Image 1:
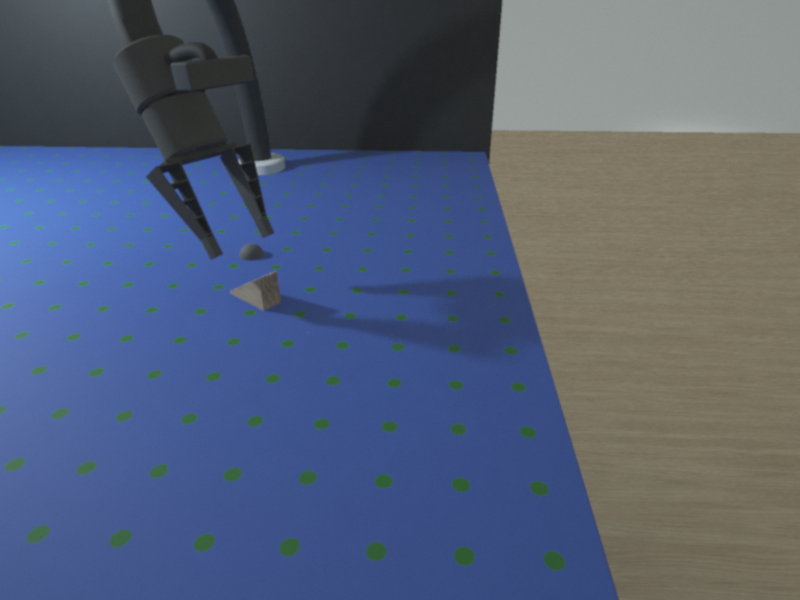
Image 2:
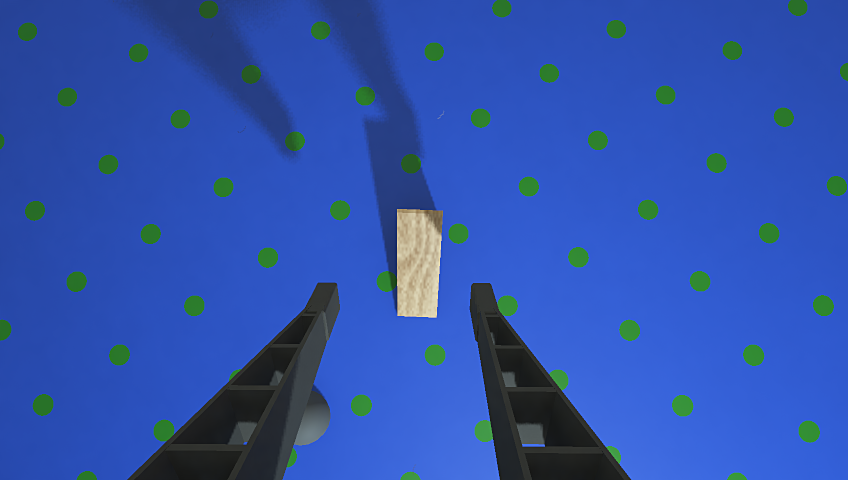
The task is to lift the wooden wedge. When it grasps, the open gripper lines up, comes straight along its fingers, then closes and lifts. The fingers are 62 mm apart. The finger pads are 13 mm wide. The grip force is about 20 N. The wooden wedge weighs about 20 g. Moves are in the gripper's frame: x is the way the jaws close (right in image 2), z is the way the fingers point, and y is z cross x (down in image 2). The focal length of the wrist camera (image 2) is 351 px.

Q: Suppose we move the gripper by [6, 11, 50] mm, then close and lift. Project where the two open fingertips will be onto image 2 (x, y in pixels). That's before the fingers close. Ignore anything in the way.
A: [368, 263] and [469, 263]

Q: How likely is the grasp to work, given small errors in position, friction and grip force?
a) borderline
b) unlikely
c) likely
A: c

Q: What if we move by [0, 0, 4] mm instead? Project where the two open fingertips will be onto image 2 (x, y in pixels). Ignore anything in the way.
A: [341, 290] and [469, 291]

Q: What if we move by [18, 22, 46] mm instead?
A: [387, 282] and [488, 283]
